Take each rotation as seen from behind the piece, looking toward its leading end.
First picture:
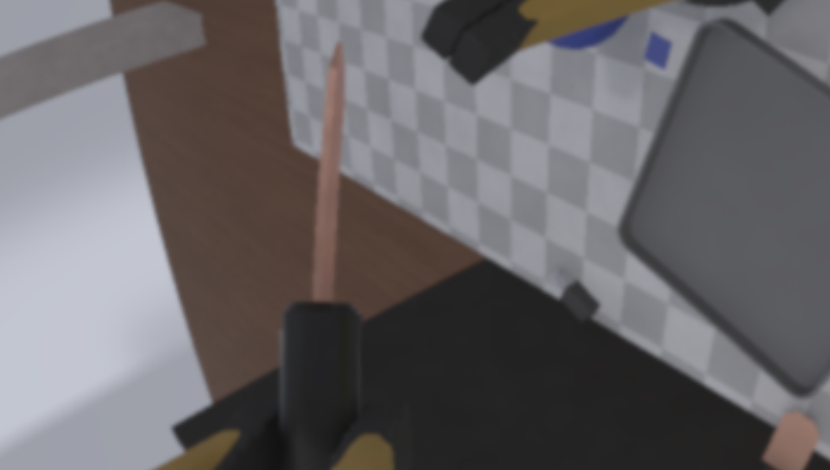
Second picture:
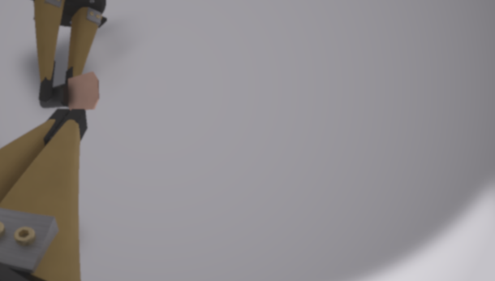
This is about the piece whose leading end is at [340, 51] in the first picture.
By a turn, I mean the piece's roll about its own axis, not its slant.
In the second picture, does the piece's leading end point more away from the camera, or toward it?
Toward
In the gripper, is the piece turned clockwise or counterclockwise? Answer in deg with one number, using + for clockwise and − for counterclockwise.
13
